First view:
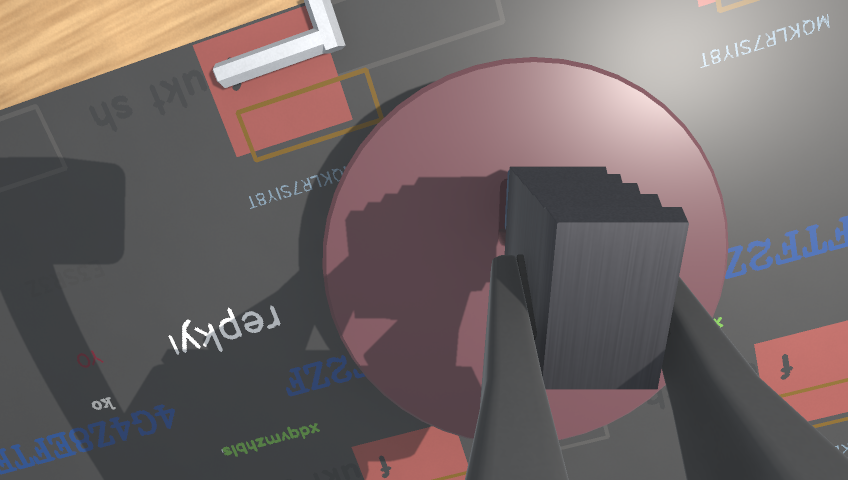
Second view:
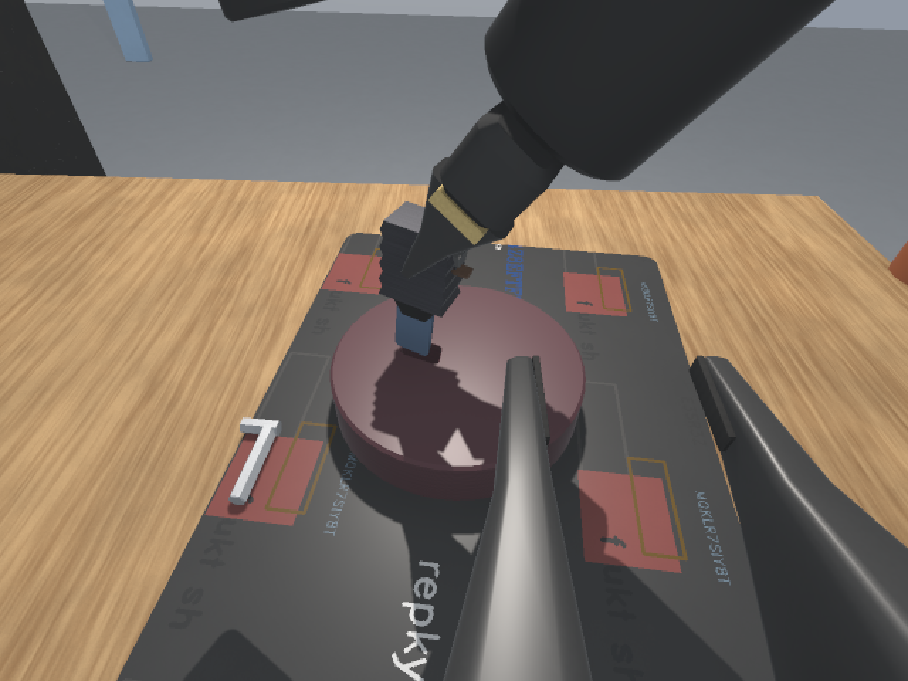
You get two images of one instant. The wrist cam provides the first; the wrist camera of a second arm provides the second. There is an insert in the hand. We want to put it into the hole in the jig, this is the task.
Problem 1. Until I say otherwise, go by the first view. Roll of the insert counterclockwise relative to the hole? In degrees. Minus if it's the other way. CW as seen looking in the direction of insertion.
0
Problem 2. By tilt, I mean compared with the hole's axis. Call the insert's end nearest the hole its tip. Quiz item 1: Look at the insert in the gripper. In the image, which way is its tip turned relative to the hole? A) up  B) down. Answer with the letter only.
A
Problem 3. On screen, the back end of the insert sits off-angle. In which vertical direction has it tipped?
Down
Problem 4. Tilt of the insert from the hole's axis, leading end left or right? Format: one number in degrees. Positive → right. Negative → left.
-2
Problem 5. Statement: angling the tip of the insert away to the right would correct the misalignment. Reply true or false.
true
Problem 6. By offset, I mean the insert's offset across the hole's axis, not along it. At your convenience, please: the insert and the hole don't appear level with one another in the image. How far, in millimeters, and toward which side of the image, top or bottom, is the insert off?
Toward the top, 5 mm
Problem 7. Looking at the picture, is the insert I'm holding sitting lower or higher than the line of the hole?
higher
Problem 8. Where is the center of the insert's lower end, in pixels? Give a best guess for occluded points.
(523, 198)
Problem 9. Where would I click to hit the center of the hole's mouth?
(520, 213)
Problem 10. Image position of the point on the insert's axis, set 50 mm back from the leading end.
(564, 252)
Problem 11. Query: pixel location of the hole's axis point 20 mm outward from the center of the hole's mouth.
(532, 225)
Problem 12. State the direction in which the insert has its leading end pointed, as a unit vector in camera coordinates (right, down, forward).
[0.00, -0.33, 0.94]
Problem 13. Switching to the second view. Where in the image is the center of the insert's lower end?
(415, 344)
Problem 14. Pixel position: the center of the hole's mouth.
(423, 350)
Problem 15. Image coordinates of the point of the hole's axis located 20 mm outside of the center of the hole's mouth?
(423, 323)
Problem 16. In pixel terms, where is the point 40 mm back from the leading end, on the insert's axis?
(420, 289)
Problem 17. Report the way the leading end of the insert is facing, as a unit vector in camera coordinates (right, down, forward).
[-0.12, 0.72, 0.69]
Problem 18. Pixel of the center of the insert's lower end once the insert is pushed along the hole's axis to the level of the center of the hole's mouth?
(415, 347)
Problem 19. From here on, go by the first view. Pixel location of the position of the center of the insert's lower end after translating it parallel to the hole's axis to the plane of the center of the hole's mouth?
(522, 197)
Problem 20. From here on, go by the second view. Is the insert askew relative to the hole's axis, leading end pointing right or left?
left
